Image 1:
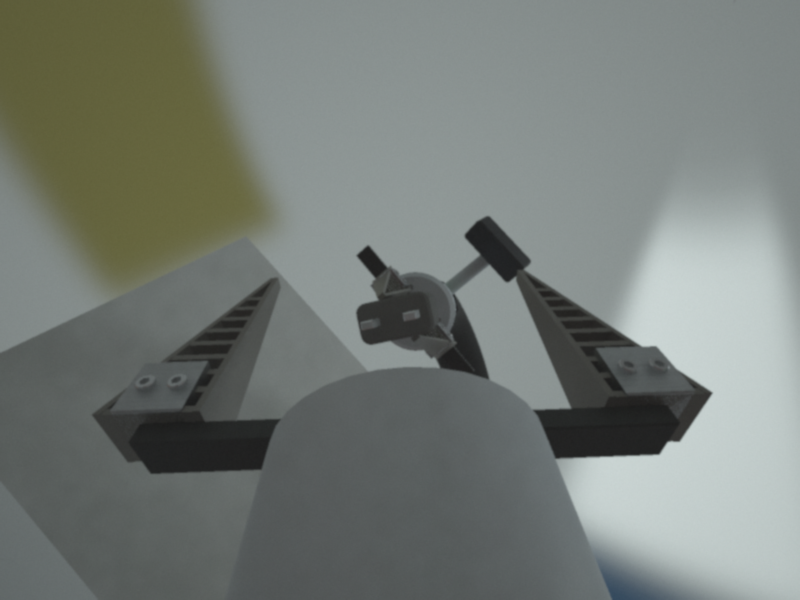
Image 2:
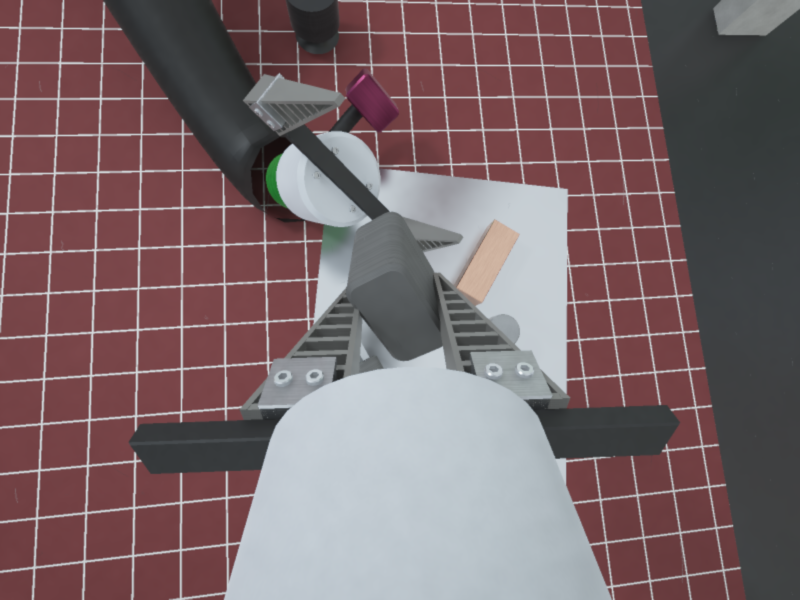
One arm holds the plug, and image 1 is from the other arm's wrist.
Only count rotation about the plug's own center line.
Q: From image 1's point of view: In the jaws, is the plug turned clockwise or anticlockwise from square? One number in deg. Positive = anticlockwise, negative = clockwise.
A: -28
